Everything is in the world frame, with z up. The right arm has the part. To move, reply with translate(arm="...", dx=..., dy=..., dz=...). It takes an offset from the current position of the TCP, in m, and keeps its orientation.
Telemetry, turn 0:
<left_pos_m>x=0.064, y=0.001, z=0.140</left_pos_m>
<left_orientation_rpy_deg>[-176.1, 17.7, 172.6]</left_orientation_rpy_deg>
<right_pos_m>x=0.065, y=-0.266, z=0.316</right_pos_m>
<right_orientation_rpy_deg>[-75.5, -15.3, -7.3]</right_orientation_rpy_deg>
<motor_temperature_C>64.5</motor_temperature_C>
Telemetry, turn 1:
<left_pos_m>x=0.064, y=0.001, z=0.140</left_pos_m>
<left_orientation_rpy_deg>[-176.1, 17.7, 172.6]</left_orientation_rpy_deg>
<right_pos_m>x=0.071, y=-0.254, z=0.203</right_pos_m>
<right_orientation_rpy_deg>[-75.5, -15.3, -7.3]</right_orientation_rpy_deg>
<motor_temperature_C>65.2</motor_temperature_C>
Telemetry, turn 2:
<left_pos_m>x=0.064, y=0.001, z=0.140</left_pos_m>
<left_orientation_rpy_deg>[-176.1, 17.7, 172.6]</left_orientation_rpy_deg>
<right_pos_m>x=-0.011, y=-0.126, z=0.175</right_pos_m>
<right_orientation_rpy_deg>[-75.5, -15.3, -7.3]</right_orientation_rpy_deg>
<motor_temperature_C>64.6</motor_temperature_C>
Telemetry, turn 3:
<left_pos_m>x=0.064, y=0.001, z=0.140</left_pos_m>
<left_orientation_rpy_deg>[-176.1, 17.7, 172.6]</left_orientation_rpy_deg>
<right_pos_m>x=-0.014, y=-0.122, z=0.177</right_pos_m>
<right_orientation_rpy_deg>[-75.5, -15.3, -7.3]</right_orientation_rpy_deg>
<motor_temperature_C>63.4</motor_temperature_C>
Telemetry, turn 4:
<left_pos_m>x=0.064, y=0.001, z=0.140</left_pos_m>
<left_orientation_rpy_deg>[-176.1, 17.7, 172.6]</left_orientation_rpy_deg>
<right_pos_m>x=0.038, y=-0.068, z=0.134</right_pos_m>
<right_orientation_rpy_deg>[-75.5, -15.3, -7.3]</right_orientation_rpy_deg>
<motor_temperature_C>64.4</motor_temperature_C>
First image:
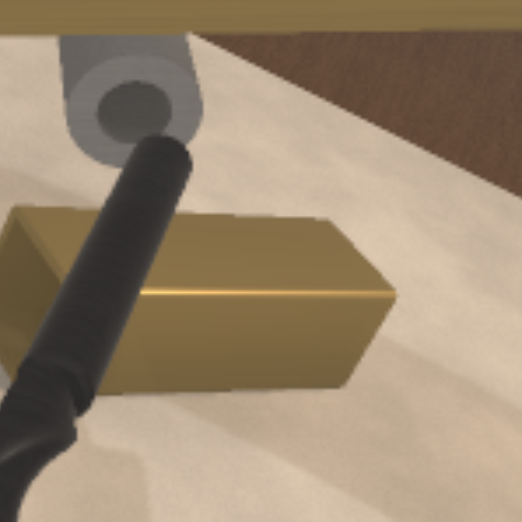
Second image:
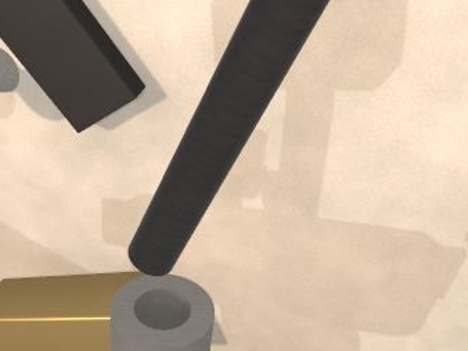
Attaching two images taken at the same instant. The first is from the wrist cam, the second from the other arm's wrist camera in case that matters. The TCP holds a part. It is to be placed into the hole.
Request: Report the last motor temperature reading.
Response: 64.4 C
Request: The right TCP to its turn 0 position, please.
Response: translate(arm="right", dx=0.027, dy=-0.198, dz=0.182)
